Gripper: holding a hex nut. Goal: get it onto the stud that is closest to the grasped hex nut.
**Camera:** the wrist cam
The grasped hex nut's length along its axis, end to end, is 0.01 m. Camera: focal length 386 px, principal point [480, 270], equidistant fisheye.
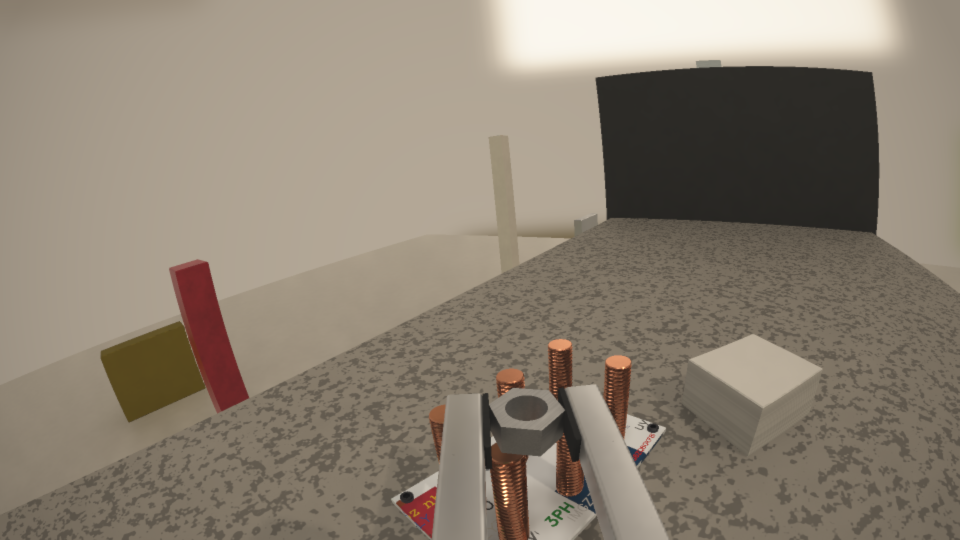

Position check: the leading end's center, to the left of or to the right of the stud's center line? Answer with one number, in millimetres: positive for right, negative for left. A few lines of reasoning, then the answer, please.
Leading end at [526, 433], stud at [506, 450]
Gap along the axis ≈ 6.5 mm
Pushed straight on, it lands at [526, 449]
Its miss has a component of 20.4 px right
Scale that way ≈ 3.24 px/mm
Offset = 20.4 / 3.24 = 6.3 mm
So: 6.3
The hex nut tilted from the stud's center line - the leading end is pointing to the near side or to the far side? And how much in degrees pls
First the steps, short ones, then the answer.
If it were straight, the hex nut would be seen about 50° from end-on
It's seen about 49° from end-on
Its rear end leans 50 - 49 = 1° to the near side, so its leading end points to the far side
So: Far side, 1 deg
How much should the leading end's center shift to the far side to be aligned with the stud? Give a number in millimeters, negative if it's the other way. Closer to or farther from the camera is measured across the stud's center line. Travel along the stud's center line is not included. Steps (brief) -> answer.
Leading end at [526, 433], stud at [506, 450]
Gap along the axis ≈ 6.5 mm
Pushed straight on, it lands at [526, 449]
Its miss has a component of 0.5 px to the near side
Scale that way ≈ 2.08 px/mm
Offset = 0.5 / 2.08 = 0.2 mm
So: 0.2
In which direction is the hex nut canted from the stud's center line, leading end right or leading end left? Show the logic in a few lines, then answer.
Leading end at [526, 433]
10 mm back along its center line: [526, 408]
If it were straight, that would be at [524, 407]
The difference has a component of 1.7 px right
At about 3.48 px/mm, that's 1.7 / 3.48 = 0.5 mm
Its rear end leans asin(0.5 / 10) = 3° that way, so its leading end points left
So: Left
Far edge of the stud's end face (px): [506, 439]
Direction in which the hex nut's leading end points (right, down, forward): [0.05, 0.96, 0.29]
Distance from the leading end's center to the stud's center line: 6.3 mm
